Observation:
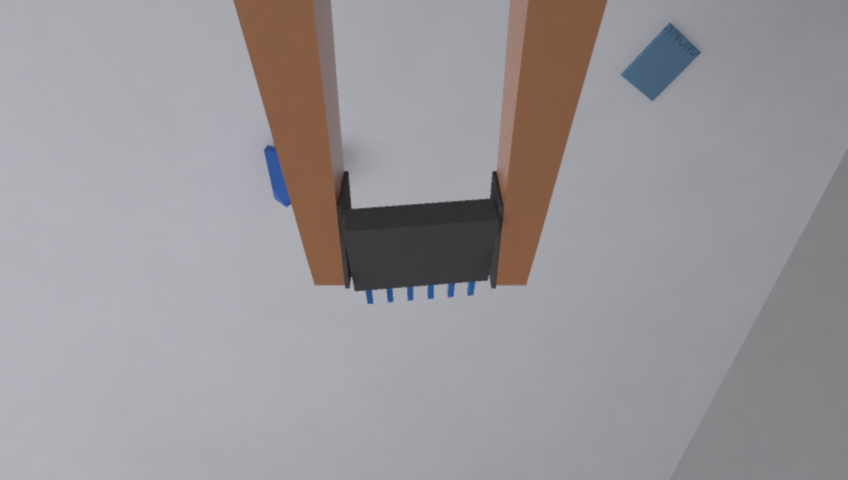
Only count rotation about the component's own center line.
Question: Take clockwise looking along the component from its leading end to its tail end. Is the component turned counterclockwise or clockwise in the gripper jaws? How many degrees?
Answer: 5° clockwise
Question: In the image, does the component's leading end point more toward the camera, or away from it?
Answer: away
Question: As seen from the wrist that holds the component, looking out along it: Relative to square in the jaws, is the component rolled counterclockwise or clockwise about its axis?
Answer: counterclockwise
